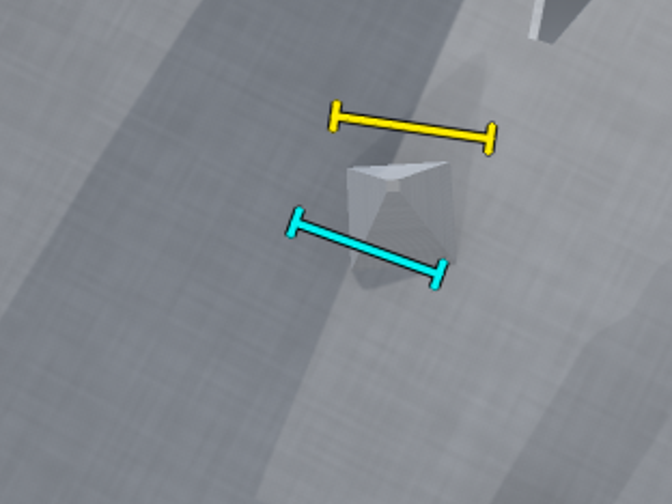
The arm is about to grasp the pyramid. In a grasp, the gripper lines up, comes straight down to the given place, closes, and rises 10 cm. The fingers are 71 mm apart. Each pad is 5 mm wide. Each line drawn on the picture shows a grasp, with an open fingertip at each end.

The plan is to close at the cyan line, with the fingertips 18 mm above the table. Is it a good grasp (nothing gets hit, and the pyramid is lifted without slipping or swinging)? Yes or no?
No
